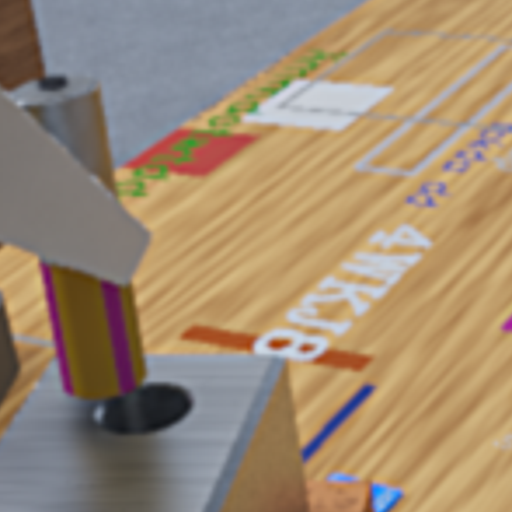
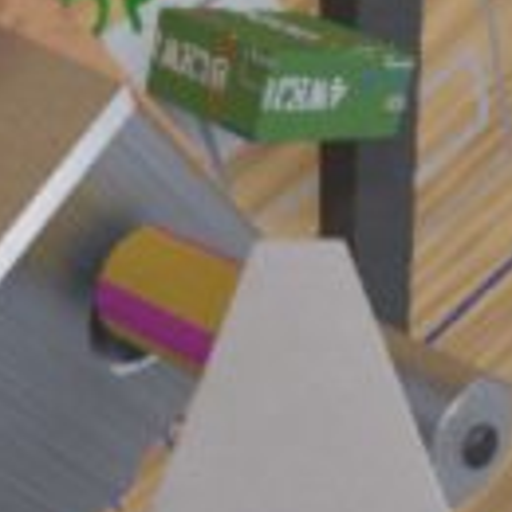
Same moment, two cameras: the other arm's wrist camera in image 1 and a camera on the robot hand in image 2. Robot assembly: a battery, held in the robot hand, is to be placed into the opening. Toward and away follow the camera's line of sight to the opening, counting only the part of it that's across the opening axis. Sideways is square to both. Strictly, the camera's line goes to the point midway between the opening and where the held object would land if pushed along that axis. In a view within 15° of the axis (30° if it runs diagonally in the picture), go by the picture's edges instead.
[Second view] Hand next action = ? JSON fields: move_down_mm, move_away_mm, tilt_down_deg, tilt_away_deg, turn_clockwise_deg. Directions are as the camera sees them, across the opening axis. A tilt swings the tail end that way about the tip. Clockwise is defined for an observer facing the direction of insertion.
{"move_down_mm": 3.5, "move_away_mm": 6.8, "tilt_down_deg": 4, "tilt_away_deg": 0, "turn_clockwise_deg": 0}
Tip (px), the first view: (105, 381)
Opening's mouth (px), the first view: (145, 408)
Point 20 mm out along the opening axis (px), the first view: (123, 299)
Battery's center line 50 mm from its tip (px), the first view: (53, 87)
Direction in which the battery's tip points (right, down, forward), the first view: [0.13, 0.91, 0.39]
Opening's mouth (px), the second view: (140, 313)
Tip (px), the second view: (141, 280)
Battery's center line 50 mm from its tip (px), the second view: (475, 444)
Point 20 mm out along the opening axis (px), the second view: (247, 381)
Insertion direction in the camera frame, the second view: [-0.69, -0.38, 0.62]
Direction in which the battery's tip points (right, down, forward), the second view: [-0.73, -0.33, 0.61]
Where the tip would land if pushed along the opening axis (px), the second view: (123, 270)
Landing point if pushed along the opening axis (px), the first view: (109, 399)
